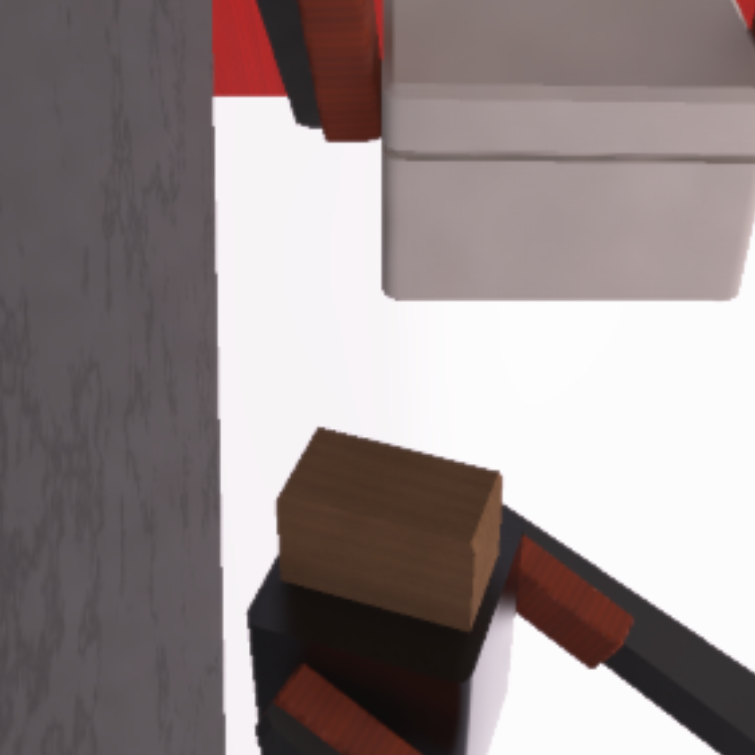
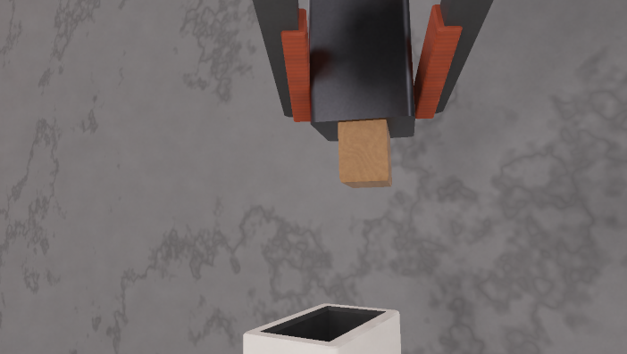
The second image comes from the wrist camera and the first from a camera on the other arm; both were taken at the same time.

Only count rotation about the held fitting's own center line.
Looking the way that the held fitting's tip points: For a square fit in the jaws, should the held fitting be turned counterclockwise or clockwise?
counterclockwise
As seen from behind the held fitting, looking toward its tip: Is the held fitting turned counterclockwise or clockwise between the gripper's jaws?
clockwise
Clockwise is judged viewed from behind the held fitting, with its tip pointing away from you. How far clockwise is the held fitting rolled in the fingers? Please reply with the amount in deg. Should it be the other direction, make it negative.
10.2
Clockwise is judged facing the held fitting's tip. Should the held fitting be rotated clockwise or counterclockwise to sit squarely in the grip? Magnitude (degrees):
clockwise, 10.2 degrees
